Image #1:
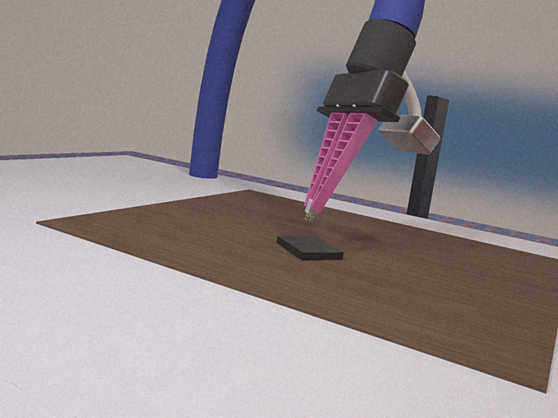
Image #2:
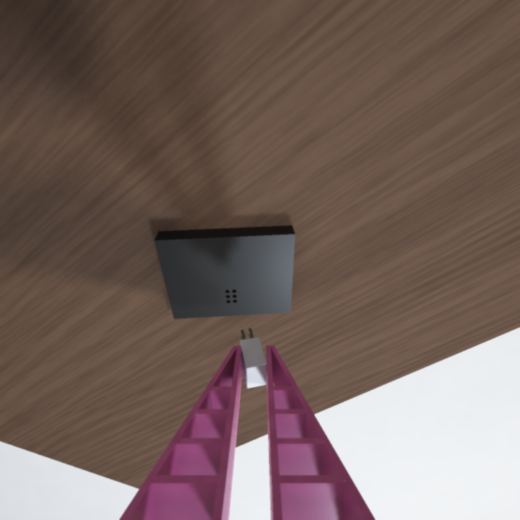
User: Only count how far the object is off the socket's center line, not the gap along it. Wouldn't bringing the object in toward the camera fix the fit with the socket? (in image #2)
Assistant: No
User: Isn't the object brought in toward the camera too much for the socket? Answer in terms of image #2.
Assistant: Yes
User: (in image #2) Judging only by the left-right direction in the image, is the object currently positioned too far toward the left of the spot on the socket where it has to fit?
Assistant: No
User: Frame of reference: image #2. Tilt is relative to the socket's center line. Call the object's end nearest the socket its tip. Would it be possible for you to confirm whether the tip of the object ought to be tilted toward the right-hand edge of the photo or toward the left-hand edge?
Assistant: It ought to be tilted toward the right-hand edge.
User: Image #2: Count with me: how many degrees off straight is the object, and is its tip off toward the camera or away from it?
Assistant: 6 degrees, away from the camera.
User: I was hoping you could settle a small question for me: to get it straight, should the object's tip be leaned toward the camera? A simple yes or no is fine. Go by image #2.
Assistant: Yes
